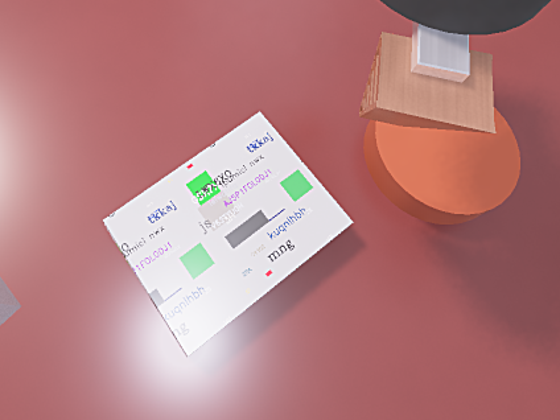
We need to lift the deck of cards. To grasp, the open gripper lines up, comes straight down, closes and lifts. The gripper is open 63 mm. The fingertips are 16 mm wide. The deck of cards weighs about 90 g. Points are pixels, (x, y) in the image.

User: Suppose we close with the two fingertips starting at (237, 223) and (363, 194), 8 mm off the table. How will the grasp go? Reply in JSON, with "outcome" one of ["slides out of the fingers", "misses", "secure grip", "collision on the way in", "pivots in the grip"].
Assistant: {"outcome": "collision on the way in"}
